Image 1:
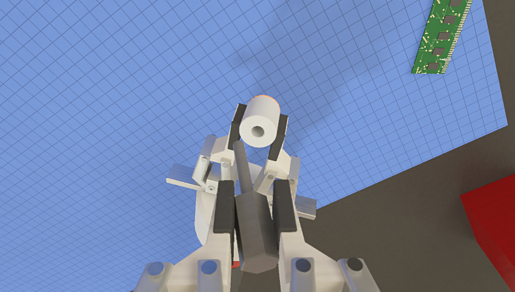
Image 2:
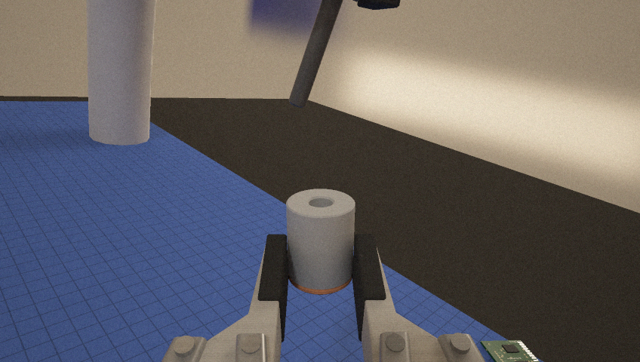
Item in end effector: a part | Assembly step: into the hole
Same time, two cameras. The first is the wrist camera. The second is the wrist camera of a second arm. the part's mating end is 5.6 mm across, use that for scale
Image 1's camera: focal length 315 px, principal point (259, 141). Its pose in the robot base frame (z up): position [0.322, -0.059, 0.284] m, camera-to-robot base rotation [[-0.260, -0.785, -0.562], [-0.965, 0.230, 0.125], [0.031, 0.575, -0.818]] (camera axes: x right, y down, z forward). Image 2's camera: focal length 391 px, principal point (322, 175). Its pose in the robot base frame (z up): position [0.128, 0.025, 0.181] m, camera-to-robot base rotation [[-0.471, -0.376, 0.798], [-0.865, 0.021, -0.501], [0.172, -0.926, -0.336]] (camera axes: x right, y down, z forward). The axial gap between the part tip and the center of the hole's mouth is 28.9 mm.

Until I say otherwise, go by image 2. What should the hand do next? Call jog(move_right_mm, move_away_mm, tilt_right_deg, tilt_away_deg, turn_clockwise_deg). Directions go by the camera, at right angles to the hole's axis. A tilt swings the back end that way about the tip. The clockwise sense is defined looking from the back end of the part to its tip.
jog(7.4, -9.6, -20, 7, 0)
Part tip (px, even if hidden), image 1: (238, 143)
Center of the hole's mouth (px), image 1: (257, 132)
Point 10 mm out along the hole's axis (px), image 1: (255, 141)
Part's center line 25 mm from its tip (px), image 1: (245, 183)
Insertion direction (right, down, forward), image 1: [0.13, -0.55, 0.83]
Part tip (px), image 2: (296, 104)
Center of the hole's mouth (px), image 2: (320, 201)
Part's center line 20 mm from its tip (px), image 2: (318, 42)
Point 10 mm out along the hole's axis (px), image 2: (320, 171)
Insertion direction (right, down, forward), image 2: [-0.01, 0.94, 0.35]
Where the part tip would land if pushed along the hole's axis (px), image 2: (297, 190)
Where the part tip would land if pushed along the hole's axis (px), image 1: (248, 115)
